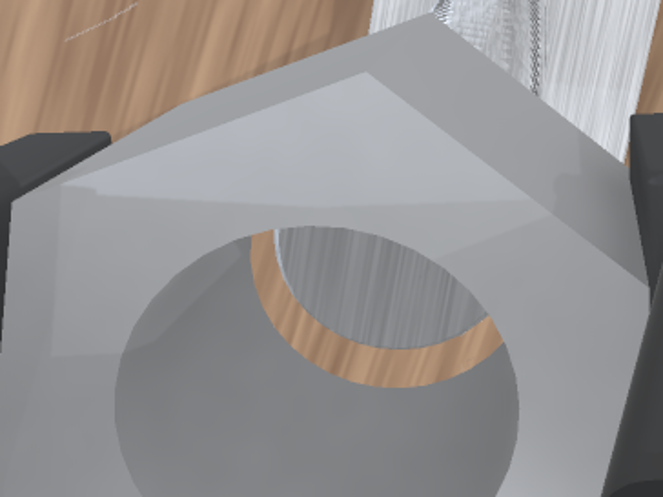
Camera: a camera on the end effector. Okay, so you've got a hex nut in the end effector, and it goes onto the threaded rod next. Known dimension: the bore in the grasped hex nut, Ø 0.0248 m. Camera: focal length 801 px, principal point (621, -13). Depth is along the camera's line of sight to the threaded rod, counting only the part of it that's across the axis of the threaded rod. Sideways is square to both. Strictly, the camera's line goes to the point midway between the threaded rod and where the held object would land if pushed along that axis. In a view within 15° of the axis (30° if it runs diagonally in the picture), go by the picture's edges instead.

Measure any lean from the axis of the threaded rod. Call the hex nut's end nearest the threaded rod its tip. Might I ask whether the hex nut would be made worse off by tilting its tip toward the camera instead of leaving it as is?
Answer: No

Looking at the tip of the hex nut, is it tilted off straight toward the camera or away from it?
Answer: Away

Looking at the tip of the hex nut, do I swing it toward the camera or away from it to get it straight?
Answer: Toward

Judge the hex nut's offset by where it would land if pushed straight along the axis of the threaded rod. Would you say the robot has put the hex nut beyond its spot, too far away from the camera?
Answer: No

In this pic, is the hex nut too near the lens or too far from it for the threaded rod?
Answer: Too near

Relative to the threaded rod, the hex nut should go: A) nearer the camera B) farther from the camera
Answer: B
